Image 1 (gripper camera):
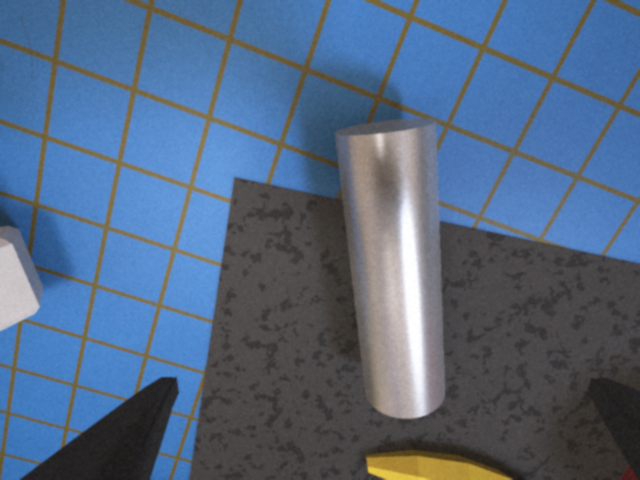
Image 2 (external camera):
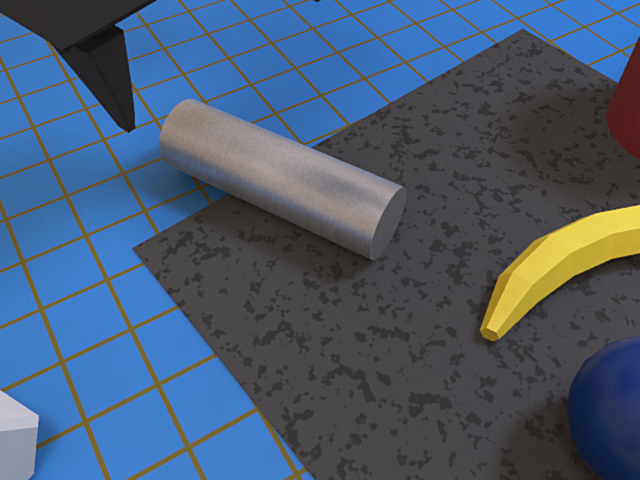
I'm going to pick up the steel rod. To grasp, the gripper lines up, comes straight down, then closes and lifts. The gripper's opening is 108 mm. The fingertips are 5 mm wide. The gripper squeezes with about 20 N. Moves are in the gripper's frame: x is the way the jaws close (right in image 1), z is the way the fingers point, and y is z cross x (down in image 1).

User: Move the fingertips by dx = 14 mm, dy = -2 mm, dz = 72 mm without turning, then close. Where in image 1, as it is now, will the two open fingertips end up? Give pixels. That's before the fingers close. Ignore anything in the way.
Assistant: [265, 265] and [521, 266]

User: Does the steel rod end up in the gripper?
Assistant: No.

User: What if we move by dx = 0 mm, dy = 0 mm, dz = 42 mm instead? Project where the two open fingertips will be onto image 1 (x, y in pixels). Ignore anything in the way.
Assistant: [215, 304] and [518, 305]
